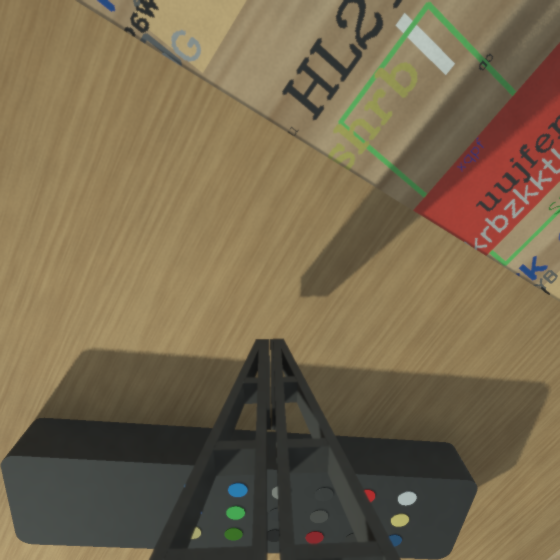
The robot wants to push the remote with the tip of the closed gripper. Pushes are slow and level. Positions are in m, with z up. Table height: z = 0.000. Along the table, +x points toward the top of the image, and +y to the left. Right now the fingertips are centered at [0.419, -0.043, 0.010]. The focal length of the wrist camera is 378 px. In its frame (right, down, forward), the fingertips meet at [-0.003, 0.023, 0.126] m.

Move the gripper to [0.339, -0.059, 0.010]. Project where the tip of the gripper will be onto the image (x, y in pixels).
[309, 511]

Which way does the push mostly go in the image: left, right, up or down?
down

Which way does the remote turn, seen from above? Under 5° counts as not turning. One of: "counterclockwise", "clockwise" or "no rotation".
clockwise
